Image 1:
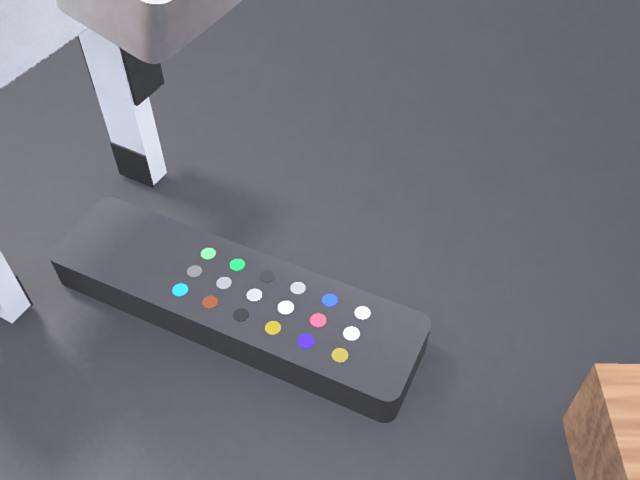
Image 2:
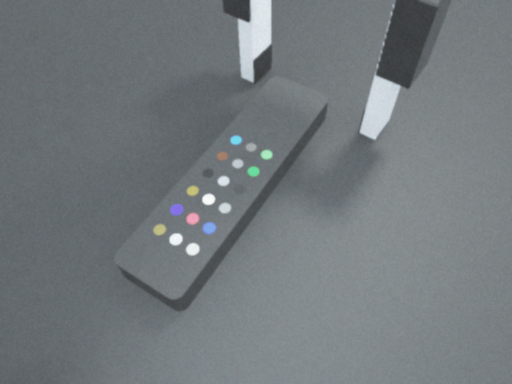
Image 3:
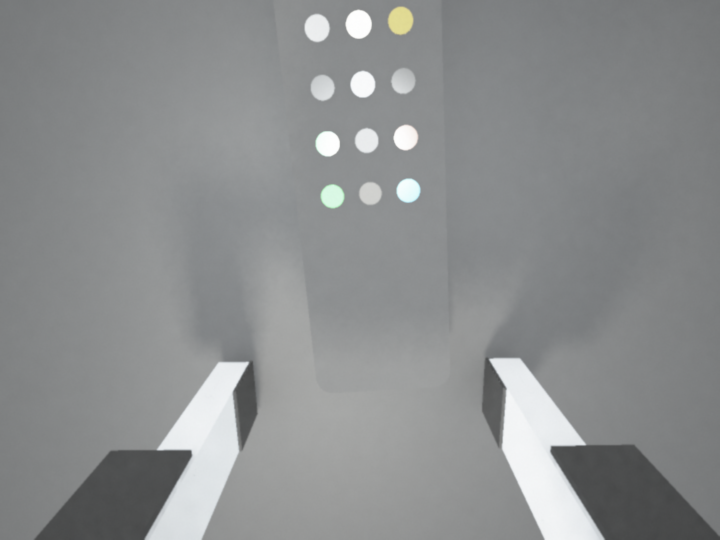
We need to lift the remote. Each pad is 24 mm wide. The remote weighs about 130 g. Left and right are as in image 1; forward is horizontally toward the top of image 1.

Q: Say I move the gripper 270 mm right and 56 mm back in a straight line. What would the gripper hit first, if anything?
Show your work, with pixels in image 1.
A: Path of the gripper's tip: (80, 234) to (629, 321)
Height above the table: 2 mm to 2 mm
After 64 mm, a finger hits the remote at (113, 286).
Answer: The remote
